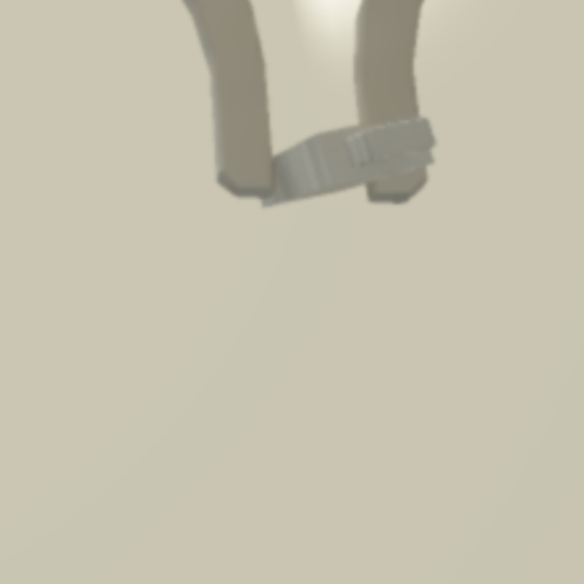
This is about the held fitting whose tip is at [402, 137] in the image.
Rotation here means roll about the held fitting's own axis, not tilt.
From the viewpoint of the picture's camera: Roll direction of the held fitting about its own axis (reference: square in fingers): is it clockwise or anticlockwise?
anticlockwise
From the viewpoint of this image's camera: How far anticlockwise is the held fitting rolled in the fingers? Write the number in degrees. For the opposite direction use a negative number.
15
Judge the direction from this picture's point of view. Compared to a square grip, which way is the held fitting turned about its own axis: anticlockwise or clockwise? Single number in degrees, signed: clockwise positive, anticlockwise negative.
-15
